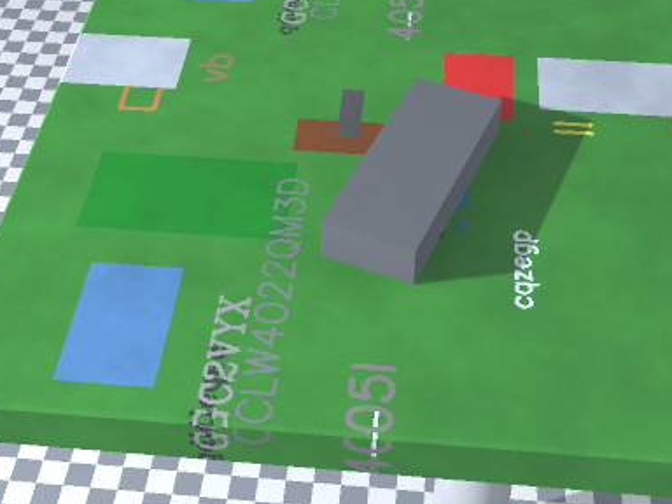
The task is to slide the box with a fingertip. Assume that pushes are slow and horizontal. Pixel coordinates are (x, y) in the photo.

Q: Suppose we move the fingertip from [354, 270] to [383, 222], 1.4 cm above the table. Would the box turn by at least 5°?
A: No
